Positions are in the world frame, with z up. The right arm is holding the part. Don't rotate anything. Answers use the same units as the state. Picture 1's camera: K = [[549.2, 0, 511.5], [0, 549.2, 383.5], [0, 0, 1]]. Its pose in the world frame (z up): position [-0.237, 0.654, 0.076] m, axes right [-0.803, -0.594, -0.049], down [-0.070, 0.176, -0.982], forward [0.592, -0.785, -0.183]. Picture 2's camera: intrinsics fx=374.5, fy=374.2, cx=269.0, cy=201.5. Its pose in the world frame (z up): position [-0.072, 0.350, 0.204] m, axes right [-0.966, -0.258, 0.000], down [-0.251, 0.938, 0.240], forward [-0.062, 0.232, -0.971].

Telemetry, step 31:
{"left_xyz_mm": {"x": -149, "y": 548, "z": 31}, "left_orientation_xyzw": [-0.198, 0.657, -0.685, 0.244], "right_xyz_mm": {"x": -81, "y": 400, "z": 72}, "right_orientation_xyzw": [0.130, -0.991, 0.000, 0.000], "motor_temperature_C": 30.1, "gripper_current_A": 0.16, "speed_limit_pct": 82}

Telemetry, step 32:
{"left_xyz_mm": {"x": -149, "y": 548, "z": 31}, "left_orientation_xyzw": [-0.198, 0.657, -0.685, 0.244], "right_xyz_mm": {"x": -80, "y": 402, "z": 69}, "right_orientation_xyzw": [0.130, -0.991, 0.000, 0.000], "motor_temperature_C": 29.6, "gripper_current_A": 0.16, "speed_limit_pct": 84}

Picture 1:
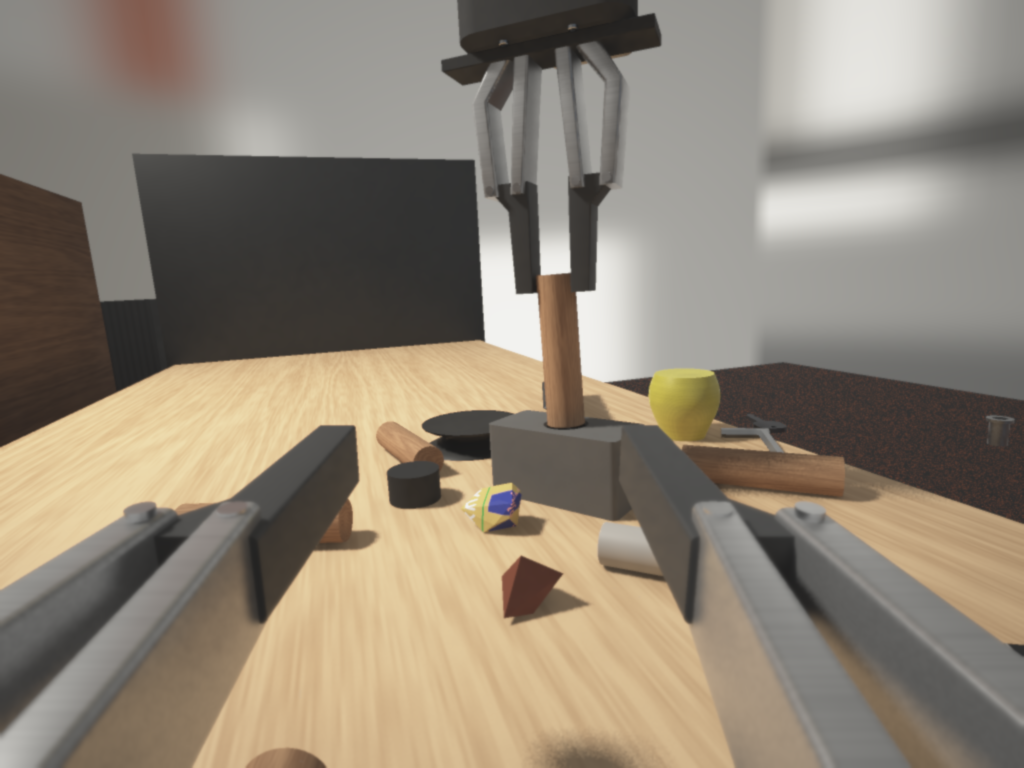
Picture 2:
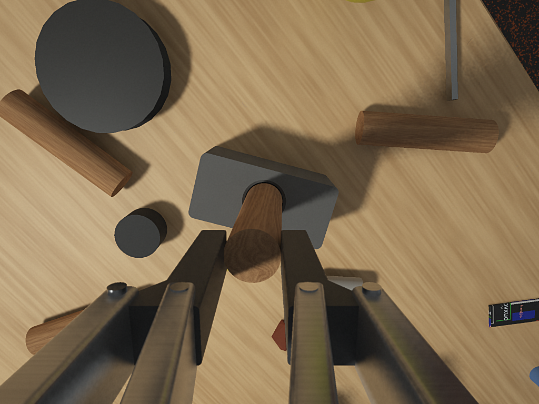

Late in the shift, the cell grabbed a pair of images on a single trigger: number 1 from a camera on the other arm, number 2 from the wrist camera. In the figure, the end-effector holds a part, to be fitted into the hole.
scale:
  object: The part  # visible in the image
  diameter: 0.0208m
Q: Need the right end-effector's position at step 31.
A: {"x": -81, "y": 400, "z": 72}
